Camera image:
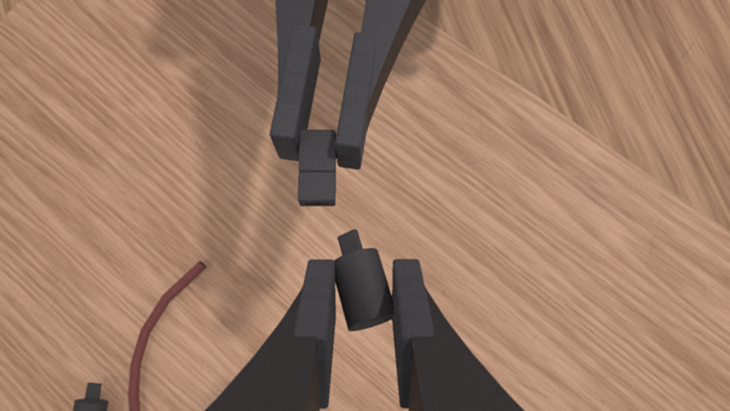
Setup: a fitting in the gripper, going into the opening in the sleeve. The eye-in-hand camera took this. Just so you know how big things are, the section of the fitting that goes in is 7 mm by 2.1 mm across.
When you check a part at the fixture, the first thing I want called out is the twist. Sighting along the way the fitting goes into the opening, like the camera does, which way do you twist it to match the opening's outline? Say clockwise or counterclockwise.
clockwise
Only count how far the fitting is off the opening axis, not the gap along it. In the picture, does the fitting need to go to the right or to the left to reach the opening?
It needs to go to the left.
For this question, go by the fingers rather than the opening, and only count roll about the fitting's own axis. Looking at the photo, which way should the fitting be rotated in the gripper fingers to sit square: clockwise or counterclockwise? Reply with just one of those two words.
clockwise
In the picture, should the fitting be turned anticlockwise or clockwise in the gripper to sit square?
clockwise
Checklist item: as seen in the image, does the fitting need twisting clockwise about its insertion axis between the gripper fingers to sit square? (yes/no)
Yes
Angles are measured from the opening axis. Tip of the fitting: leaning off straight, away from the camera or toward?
Away
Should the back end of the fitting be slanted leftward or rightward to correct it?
It should be slanted leftward.
